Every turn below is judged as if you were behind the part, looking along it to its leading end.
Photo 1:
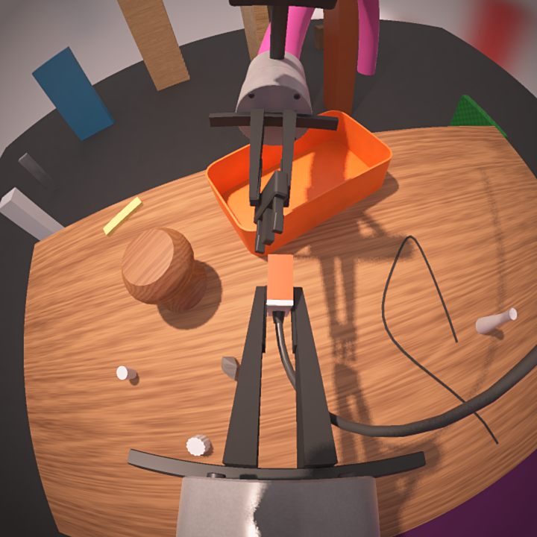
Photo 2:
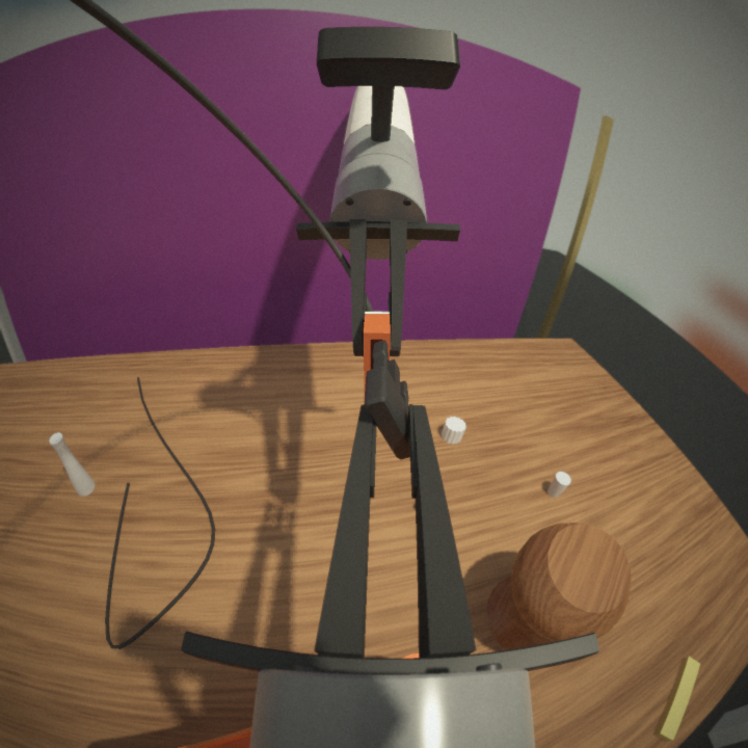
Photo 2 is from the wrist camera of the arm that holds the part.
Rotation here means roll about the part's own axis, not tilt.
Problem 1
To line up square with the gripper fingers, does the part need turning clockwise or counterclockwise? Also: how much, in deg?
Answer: clockwise, 23°

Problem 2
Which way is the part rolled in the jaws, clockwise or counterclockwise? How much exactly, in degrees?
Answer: counterclockwise, 23°
